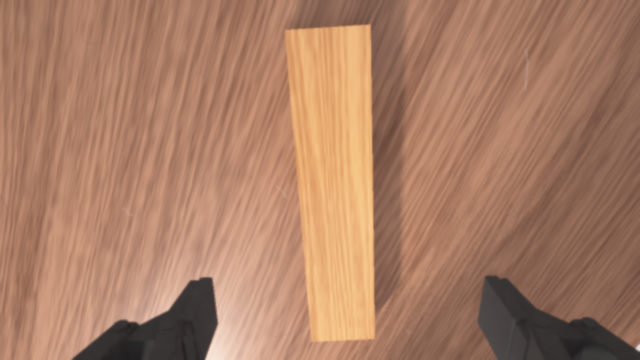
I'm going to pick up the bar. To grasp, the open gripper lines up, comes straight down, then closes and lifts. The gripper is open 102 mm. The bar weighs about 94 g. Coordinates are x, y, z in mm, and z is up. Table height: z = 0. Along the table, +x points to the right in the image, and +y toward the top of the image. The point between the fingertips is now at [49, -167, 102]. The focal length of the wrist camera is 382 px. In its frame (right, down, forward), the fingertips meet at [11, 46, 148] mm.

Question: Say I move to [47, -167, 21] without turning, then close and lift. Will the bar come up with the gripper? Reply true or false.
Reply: false

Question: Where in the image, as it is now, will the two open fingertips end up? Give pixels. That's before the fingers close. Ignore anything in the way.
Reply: [248, 212] and [422, 211]

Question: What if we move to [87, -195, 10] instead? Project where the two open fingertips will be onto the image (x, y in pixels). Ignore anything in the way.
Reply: [316, 244] and [476, 243]

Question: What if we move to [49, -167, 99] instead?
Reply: [218, 295] and [476, 293]

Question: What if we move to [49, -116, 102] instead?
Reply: [201, 175] and [502, 173]

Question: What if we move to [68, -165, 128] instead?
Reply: [251, 346] and [569, 344]

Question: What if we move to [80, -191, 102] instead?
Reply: [297, 350] and [547, 348]

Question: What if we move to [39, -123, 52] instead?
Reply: [213, 153] and [430, 152]

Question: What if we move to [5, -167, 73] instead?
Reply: [136, 259] and [359, 258]
